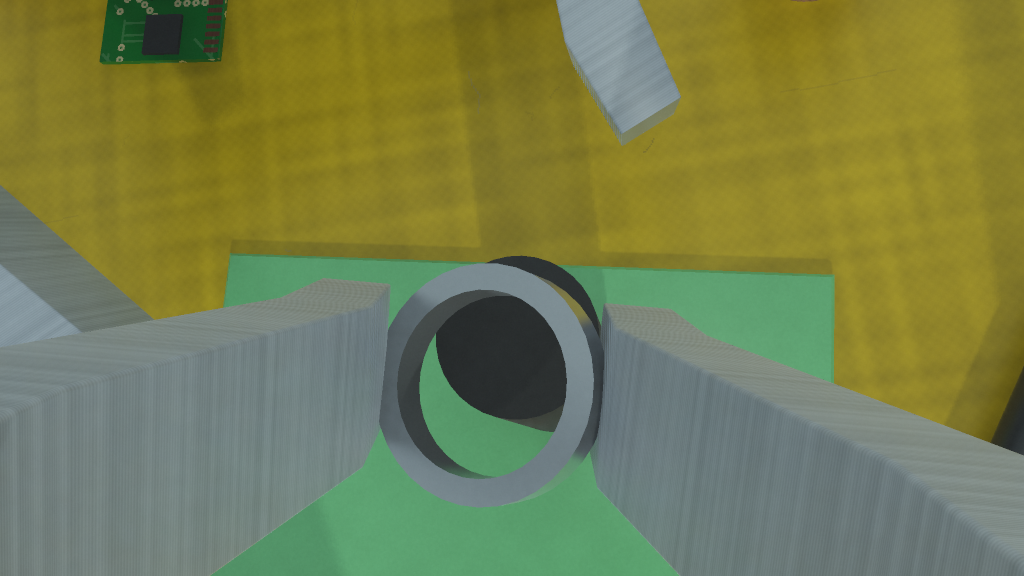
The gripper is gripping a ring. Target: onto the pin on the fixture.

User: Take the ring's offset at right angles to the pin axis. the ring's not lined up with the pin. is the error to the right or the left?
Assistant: to the left
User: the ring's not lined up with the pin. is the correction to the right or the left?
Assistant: to the right
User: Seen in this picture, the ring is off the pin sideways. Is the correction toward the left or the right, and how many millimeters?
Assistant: Toward the right, 1.6 mm
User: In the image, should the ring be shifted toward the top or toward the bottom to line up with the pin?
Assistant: Toward the top
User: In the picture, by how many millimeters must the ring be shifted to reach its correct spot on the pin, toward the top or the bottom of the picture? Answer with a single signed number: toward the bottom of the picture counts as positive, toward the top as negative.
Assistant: -7.7 mm
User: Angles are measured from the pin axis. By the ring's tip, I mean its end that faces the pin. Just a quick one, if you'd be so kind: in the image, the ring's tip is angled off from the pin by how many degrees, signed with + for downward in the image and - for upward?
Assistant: -2°
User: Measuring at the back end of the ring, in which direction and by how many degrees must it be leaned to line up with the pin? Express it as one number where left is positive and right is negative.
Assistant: -15°
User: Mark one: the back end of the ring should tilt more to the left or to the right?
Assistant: right
